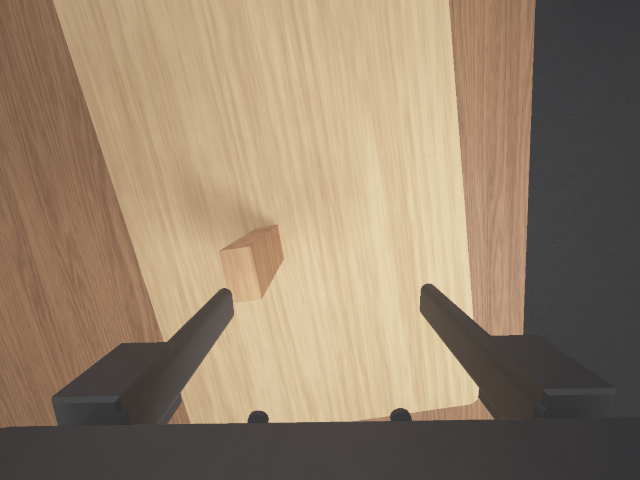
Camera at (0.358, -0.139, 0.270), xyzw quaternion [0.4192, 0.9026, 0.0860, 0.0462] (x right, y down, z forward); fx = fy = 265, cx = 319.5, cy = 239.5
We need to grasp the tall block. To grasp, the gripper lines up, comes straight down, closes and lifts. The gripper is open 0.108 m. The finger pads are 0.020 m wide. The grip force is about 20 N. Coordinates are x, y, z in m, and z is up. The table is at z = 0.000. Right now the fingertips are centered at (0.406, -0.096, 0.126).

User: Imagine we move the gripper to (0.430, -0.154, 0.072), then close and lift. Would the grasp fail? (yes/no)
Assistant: no

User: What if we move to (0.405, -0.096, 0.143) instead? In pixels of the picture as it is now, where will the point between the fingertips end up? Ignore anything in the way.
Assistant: (327, 313)

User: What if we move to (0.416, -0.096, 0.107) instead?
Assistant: (316, 298)
